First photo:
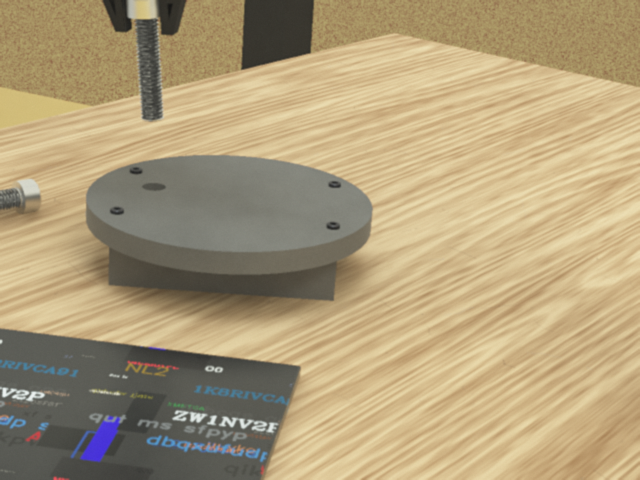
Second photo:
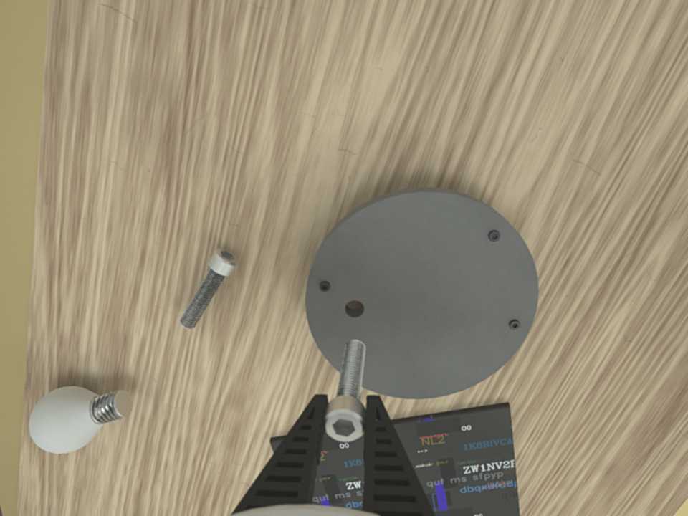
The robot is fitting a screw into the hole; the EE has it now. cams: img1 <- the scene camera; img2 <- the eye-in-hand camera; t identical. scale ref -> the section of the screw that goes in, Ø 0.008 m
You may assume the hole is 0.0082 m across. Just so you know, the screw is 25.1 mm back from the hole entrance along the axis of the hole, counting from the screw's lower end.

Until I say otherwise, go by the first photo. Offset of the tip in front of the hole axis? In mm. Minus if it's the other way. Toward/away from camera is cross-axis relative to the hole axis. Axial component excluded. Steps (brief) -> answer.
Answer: The first photo: tip at (152, 119), hole at (154, 186)
The second photo: tip at (355, 347), hole at (354, 309)
Let g be the gap along the axis, d the offset away from the first photo's camera, and s the offset to the right in the first photo
s ≈ -1.0 mm
In the first photo it looks 22.8 mm out along the axis: 0.94 g + 0.33 d = 22.8
In the second photo it looks 14.5 mm out along the axis: 0.47 g - 0.8 d - 0.37 s = 14.5
Solving: g = 25.2 mm, d = -2.8 mm
Final answer: +2.8
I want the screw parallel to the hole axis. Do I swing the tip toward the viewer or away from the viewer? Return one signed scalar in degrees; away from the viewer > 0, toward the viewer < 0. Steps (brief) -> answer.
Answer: If it were straight, the screw would be seen about 74° from end-on
It's seen about 75° from end-on
Its tail end leans 75 - 74 = 1° away from the viewer, so its tip points toward the viewer
Final answer: +1
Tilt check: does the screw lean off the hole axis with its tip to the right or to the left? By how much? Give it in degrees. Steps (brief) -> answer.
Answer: Tip at (152, 119)
30 mm back along its center line: (146, 30)
If it were straight, that would be at (154, 31)
The difference has a component of 7.6 px to the left
At about 3.06 px/mm, that's 7.6 / 3.06 = 2.5 mm
Its tail end leans asin(2.5 / 30) = 5° that way, so its tip points to the right
Final answer: Right, 5 deg
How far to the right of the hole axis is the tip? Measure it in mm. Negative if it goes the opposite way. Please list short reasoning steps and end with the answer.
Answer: Tip at (152, 119), hole at (154, 186)
Gap along the axis ≈ 25.1 mm
Pushed straight in, it lands at (150, 189)
Its miss has a component of 3.0 px to the left
Scale that way ≈ 2.92 px/mm
Offset = 3.0 / 2.92 = 1.0 mm
Final answer: -1.0
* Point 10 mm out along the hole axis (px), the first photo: (154, 159)
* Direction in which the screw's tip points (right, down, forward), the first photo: [0.02, 0.94, 0.35]
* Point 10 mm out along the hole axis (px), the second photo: (354, 320)
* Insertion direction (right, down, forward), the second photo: [0.02, -0.38, 0.93]
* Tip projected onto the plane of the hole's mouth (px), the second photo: (355, 315)
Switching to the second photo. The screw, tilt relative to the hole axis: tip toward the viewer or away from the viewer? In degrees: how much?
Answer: Toward, 1 deg
